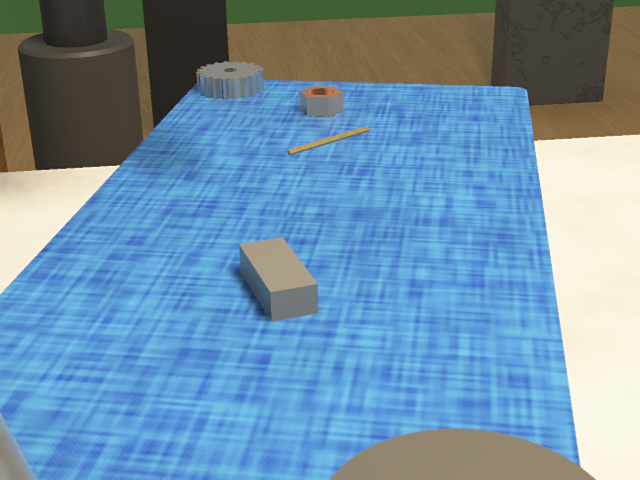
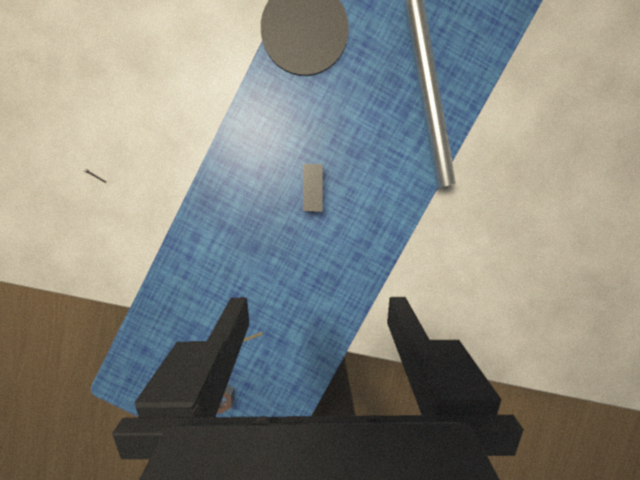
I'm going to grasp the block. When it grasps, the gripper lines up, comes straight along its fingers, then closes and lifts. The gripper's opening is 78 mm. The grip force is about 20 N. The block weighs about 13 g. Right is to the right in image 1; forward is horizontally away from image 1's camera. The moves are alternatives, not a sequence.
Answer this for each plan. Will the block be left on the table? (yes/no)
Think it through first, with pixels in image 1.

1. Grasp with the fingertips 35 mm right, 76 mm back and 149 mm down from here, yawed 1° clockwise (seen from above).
Open fingertips: (192, 287) and (363, 258)
Their height above the table: 9 mm
Way in: clear.
The fingers overlap it by 7 mm from their tips.
Width at the pads: 20 mm
Once gripped, the pads press on it head-on.
Weight: about 13 g
Center of mass: (277, 277)
The pads can hold that.
Answer: no

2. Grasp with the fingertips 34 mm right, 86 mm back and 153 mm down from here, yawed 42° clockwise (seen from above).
Open fingertips: (199, 275) and (364, 306)
Their height above the table: 6 mm
Way in: clear.
The fingers overlap it by 11 mm from their tips.
Width at the pads: 33 mm
Once gripped, the pads press on it head-on.
Weight: about 13 g
Center of mass: (277, 277)
The pads can hold that.
Answer: no

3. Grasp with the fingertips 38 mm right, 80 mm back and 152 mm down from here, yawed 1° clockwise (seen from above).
Open fingertips: (199, 295) and (371, 266)
Their height above the table: 7 mm
Way in: clear.
The fingers overlap it by 9 mm from their tips.
Width at the pads: 20 mm
Once gripped, the pads press on it head-on.
Weight: about 13 g
Center of mass: (277, 277)
The pads can hold that.
Answer: no

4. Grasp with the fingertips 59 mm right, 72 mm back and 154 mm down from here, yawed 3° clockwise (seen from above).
Open fingertips: (250, 289) and (418, 263)
Their height above the table: 5 mm
Way in: clear.
The fingers overlap it by 12 mm from their tips.
Width at the pads: 20 mm
Once gripped, the pads press on it head-on.
Weight: about 13 g
Center of mass: (277, 277)
The pads can hold that.
Answer: no

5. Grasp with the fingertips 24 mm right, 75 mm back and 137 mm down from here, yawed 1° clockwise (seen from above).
Open fingertips: (166, 260) and (340, 232)
Their height above the table: 22 mm
Way in: clear.
Between the pads: nothing. They close 6 mm short of it.
Answer: yes

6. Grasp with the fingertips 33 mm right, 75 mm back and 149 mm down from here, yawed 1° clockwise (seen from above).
Open fingertips: (188, 284) and (359, 255)
Their height above the table: 10 mm
Way in: clear.
The fingers overlap it by 6 mm from their tips.
Width at the pads: 20 mm
Once gripped, the pads press on it head-on.
Weight: about 13 g
Center of mass: (277, 277)
The pads can hold that.
Answer: no

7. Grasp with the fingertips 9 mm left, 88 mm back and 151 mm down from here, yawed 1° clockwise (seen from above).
Open fingertips: (84, 304) and (265, 273)
Their height above the table: 8 mm
Way in: a finger hits the block at (262, 253).
Answer: yes
